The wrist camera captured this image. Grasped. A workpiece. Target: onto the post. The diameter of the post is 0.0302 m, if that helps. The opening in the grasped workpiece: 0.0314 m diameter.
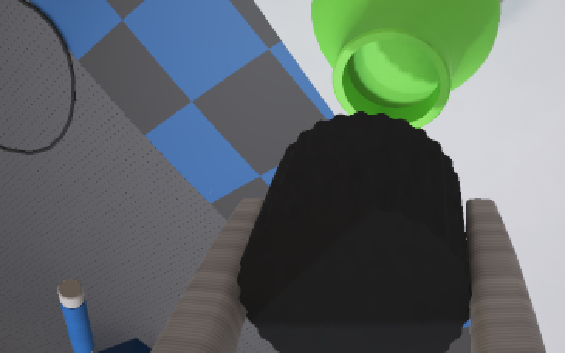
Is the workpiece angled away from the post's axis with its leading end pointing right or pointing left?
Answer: left
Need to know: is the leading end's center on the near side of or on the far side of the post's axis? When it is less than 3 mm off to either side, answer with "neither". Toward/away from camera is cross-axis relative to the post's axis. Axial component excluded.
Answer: neither
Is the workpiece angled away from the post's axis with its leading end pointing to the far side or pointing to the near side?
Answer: far side
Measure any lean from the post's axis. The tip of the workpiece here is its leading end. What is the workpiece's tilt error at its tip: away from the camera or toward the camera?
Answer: The tip is off by 9° away from the camera.
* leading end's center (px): (367, 196)
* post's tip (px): (390, 84)
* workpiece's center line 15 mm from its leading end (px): (360, 243)
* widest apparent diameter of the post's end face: 115 px
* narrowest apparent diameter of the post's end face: 99 px
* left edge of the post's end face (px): (334, 73)
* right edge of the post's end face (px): (447, 95)
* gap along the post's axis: 4.3 cm
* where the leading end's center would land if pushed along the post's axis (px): (389, 84)
